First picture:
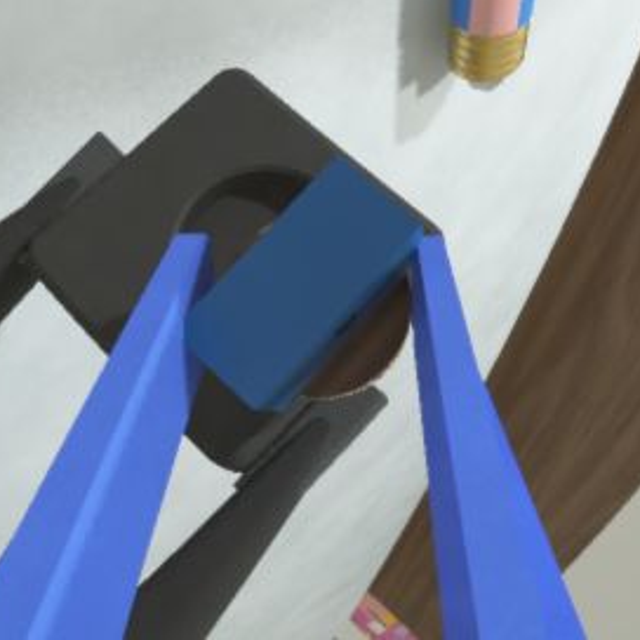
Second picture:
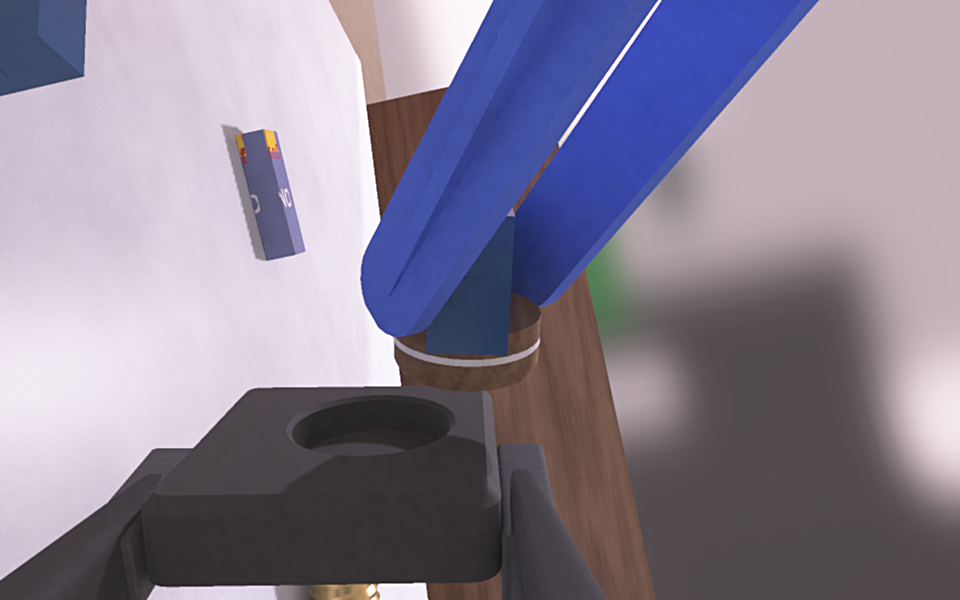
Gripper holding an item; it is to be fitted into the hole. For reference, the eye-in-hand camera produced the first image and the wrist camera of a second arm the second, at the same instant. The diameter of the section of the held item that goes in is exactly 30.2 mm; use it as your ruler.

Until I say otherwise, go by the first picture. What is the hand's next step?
Swing the item's back end 5 deg right and 6 deg farther from the camera, pivoting on its leading end. Move the item 8.1 mm left and 19.3 mm farther from the camera. Then push it straight in.
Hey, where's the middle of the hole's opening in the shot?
(261, 248)
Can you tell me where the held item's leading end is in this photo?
(323, 312)
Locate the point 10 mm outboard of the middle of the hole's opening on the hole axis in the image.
(255, 231)
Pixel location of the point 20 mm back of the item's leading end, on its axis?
(309, 295)
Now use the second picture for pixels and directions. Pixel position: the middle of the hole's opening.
(372, 421)
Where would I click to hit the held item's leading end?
(465, 360)
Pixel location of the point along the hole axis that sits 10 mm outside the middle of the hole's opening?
(370, 378)
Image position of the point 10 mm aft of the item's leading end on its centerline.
(467, 316)
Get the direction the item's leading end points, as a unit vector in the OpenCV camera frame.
[-0.04, 0.94, 0.33]
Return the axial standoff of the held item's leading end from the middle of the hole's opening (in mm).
14.7
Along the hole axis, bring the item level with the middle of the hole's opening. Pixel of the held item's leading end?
(466, 426)
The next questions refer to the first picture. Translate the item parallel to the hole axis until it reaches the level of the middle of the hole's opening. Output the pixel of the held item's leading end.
(326, 331)
